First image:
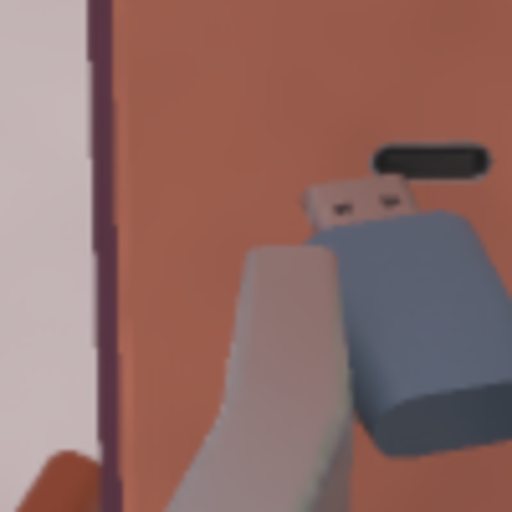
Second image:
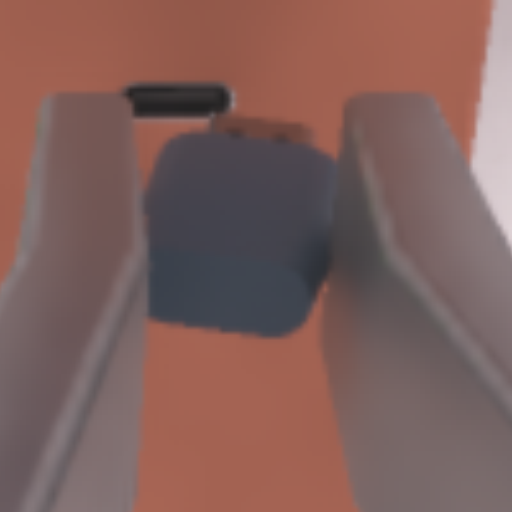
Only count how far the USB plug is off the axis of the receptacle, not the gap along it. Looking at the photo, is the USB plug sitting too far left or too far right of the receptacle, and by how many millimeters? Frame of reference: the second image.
Too far right, 6.2 mm
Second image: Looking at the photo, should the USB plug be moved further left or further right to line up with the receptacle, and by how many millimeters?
Further left, 6.2 mm
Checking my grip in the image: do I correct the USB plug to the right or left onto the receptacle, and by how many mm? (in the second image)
Left, 6.2 mm
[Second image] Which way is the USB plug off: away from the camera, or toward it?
away
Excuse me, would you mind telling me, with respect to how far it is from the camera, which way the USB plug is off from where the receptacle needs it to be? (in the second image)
Too far from the camera
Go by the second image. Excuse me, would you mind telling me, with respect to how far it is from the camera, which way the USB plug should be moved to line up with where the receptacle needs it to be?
Nearer the camera
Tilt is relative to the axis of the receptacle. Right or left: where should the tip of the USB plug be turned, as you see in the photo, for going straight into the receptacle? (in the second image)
left
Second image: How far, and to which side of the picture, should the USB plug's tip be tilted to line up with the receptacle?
12° to the left
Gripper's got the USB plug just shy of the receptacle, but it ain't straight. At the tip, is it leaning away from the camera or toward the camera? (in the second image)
Away
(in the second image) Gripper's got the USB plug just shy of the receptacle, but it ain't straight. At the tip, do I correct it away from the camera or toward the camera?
Toward
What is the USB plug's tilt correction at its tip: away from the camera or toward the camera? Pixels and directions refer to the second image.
The tip needs 10° toward the camera.
